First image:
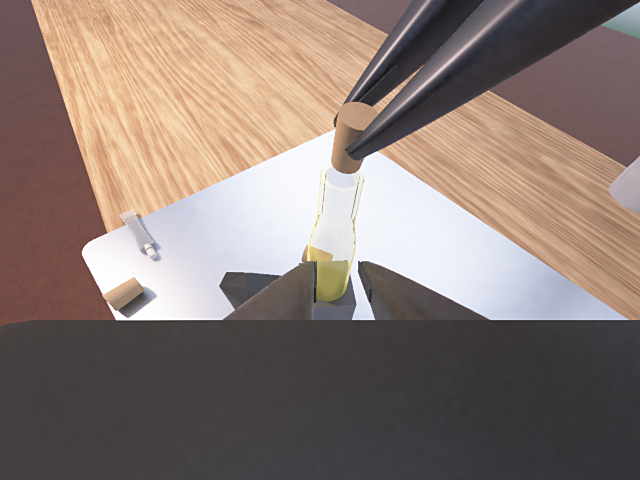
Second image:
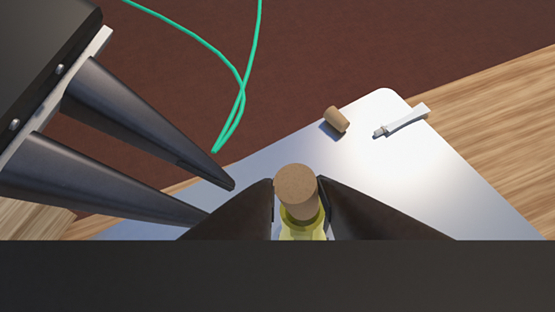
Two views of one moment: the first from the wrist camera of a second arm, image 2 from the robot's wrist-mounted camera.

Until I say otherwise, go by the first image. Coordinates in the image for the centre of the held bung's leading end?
(345, 162)
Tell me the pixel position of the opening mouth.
(342, 175)
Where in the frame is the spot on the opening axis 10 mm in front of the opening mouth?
(344, 161)
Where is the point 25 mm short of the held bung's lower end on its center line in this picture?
(357, 124)
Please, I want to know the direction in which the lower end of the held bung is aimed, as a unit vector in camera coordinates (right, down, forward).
[-0.14, 0.51, 0.85]
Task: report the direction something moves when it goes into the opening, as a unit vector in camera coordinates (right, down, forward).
[-0.06, 0.62, 0.78]
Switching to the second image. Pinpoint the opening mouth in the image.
(302, 209)
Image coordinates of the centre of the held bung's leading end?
(303, 205)
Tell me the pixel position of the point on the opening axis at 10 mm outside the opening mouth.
(302, 202)
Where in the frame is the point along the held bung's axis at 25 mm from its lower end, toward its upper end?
(296, 186)
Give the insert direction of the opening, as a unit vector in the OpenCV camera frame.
[0.06, 0.51, 0.86]
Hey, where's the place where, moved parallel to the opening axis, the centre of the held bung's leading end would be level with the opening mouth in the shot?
(303, 211)
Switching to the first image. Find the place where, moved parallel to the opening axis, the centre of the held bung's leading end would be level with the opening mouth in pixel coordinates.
(343, 175)
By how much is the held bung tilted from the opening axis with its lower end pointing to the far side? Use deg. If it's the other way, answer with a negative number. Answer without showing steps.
6
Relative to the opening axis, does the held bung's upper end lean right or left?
Right
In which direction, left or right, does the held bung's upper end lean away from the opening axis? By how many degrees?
Right, 6 degrees
